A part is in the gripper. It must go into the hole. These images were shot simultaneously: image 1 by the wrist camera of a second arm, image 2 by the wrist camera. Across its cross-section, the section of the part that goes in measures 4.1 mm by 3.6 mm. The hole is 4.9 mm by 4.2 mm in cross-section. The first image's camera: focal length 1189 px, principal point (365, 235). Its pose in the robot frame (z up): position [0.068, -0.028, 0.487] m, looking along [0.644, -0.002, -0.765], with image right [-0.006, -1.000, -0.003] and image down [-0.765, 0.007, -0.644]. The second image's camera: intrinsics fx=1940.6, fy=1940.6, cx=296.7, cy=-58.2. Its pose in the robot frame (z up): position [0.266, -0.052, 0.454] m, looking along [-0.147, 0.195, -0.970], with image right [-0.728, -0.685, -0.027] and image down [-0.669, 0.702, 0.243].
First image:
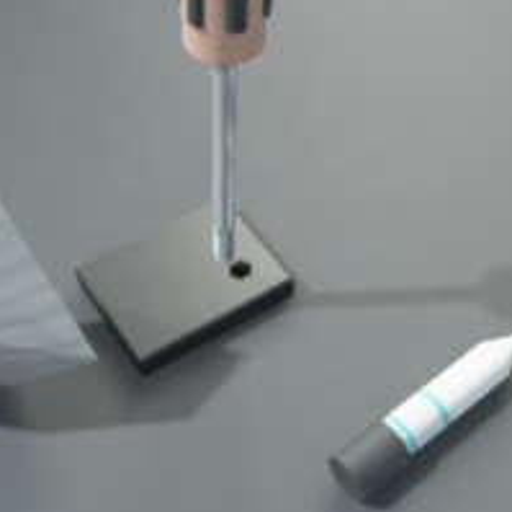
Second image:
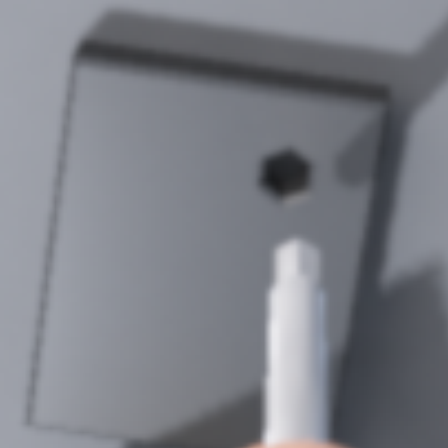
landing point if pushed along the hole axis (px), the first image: (228, 284)
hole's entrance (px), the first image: (240, 269)
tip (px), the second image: (297, 260)
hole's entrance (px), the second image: (286, 176)
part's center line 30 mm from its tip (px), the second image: (297, 390)
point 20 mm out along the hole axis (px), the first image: (232, 207)

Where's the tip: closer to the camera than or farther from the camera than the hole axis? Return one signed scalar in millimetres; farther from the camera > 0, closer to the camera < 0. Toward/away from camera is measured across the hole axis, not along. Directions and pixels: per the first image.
-3.4
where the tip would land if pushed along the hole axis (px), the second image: (300, 220)
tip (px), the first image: (224, 256)
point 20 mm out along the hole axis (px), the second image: (278, 266)
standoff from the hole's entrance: 9.1 mm
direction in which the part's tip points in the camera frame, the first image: [-0.09, 0.68, 0.73]

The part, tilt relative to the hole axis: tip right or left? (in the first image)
left
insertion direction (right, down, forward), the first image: [0.00, 0.64, 0.76]

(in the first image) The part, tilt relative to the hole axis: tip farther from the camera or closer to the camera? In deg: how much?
closer, 2°

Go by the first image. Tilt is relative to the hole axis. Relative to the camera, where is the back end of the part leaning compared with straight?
Away from the camera

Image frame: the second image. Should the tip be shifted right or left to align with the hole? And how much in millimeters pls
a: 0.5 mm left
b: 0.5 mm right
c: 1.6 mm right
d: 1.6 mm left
d

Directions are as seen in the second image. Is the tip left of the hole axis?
no
